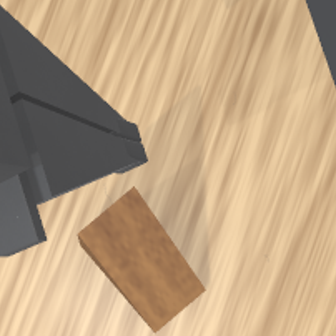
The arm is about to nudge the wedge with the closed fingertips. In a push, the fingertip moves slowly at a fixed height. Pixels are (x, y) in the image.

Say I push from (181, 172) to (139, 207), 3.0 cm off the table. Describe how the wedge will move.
It slides, and turns counterclockwise by about 20° (seen from above).
